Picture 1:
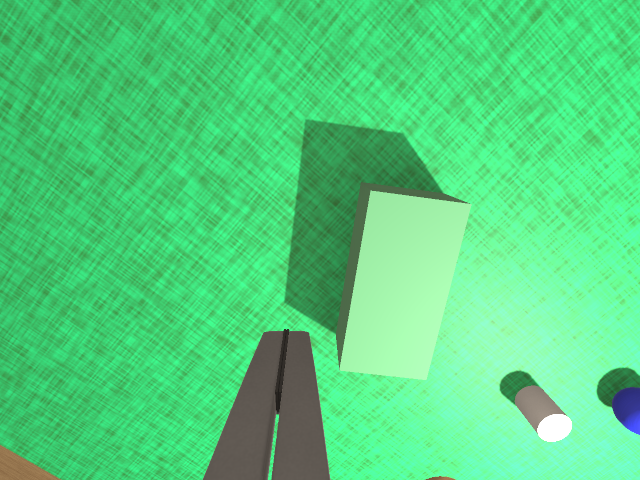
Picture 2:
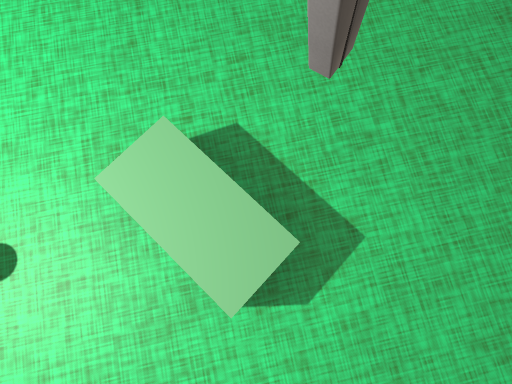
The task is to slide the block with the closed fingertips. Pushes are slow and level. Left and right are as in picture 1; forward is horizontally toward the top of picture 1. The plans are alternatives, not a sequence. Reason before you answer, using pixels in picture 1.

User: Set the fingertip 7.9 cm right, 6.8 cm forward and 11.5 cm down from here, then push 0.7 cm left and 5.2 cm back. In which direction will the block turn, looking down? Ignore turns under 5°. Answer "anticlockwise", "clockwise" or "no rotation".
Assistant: Center of mass: [393, 279]
Path: [431, 134] to [413, 217]
The line of the push goes through the center of mass.
That leaves almost no lever to turn it.
Answer: no rotation

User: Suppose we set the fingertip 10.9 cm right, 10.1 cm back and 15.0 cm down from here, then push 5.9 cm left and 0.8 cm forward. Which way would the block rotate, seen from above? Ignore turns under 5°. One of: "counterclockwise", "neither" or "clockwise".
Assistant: Center of mass: [393, 279]
Path: [435, 346] to [365, 338]
Looking along the push, its line passes 6.1 cm left of the center of mass.
Pushing on the left turns it clockwise.
Answer: clockwise
